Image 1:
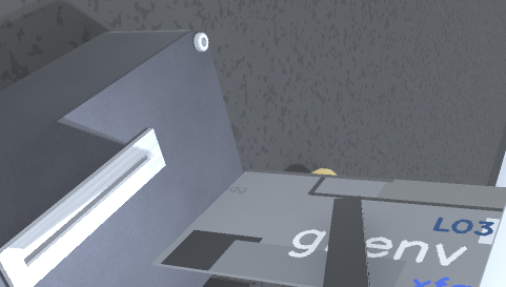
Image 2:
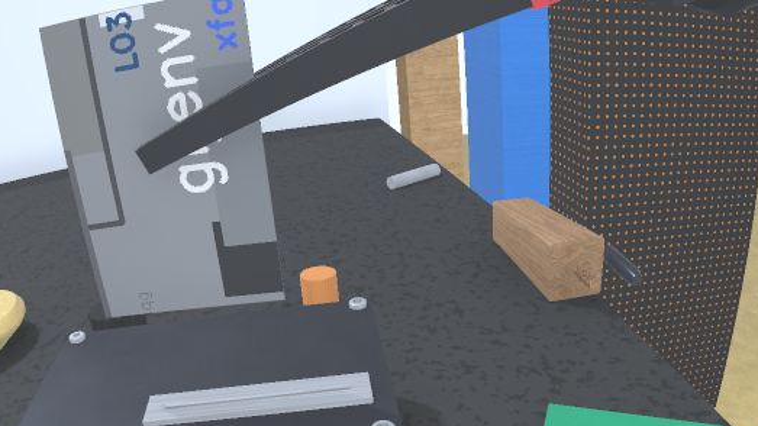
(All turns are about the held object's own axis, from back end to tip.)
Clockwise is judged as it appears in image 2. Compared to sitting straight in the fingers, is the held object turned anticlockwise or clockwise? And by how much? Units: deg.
Clockwise, 3°
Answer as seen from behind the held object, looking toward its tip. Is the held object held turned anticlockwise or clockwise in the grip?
Clockwise
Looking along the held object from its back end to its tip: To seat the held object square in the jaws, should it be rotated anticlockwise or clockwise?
Anticlockwise
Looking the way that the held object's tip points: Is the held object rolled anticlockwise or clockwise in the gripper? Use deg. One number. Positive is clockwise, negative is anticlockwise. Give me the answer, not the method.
3
